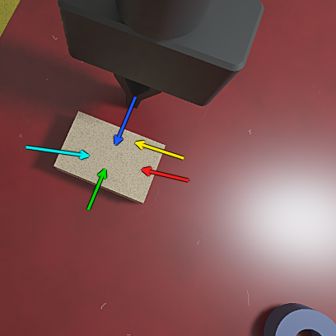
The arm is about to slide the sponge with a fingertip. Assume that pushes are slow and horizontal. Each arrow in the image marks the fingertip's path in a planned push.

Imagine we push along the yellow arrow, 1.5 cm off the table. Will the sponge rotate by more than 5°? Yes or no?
Yes
